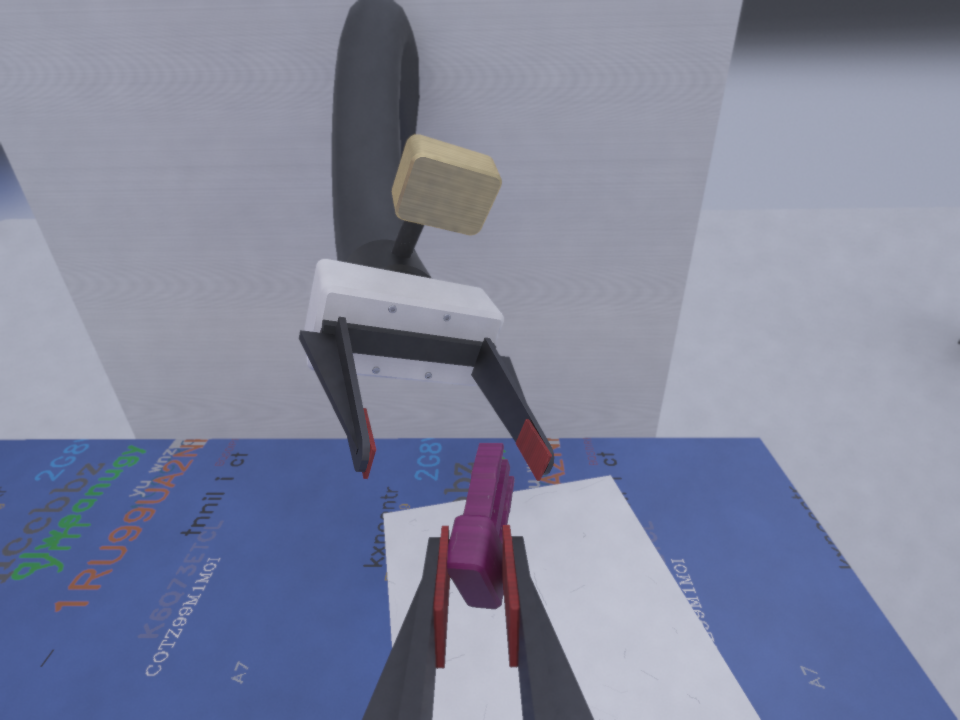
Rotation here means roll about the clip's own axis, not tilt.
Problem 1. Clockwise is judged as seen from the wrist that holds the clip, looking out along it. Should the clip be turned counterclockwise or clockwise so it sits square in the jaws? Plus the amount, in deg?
Clockwise, 14°

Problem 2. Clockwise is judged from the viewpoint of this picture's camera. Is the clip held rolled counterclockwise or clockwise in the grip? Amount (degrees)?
Counterclockwise, 14°

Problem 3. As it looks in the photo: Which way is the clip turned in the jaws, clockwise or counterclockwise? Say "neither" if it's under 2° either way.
Counterclockwise
